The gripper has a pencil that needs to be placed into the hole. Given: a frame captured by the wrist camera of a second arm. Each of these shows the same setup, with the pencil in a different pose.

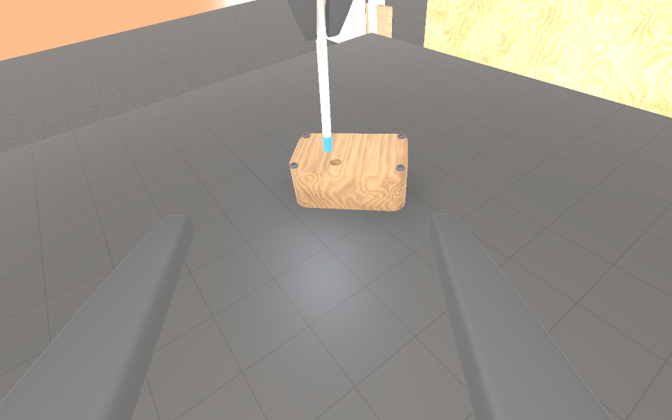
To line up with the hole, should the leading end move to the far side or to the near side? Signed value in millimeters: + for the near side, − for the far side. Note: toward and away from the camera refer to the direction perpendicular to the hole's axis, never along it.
0
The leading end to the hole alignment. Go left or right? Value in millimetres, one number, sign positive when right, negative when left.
5
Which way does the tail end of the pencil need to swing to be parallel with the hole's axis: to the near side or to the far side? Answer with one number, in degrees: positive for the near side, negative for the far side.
-2
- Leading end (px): (327, 150)
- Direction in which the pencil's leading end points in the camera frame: [0.03, 0.71, 0.70]

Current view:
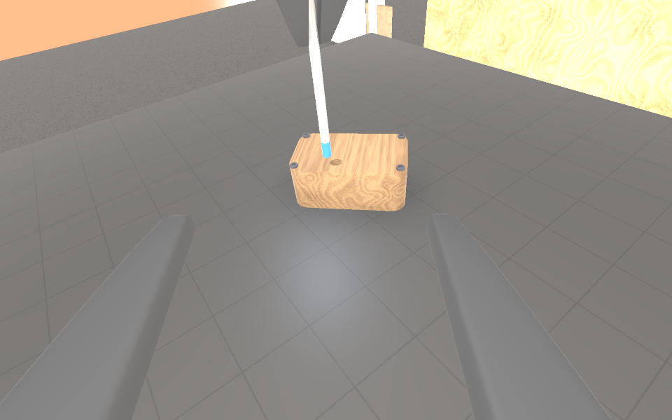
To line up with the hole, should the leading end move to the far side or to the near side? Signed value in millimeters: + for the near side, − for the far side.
-4
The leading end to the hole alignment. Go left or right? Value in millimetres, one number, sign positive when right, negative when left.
7
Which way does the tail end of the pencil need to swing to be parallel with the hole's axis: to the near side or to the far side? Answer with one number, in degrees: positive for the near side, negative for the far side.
0
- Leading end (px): (327, 156)
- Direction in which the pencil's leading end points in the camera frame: [0.08, 0.73, 0.68]

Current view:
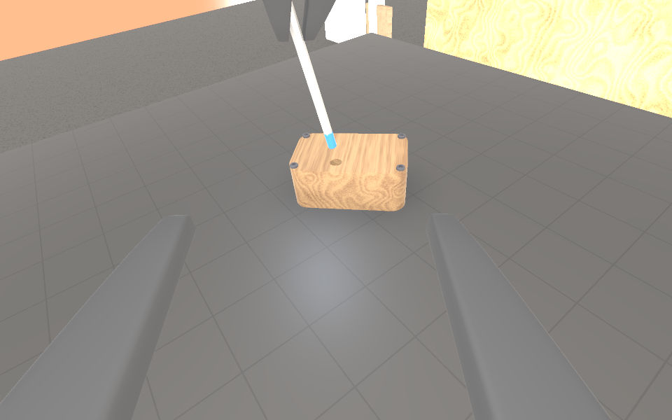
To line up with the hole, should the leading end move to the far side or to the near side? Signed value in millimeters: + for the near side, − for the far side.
6
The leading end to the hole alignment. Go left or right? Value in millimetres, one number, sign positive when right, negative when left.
1
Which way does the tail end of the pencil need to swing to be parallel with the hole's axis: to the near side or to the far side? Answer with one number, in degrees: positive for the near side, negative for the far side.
2
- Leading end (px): (332, 147)
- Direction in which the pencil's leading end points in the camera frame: [0.26, 0.72, 0.64]

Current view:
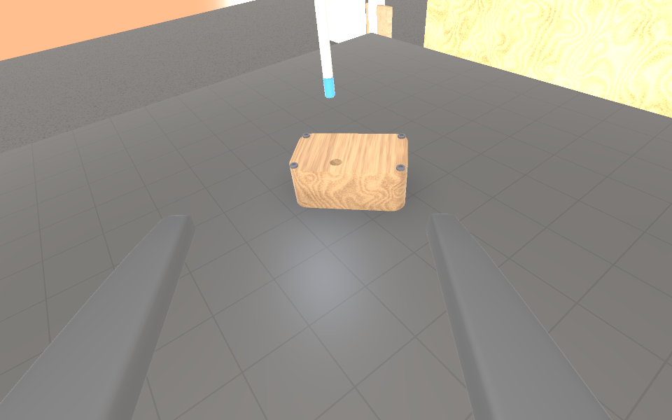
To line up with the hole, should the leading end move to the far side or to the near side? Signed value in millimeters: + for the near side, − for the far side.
-2
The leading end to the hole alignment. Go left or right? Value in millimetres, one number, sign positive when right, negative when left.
-1
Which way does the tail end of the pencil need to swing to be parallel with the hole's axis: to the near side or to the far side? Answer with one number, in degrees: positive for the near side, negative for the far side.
3
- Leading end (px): (330, 96)
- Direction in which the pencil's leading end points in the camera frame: [0.09, 0.77, 0.63]
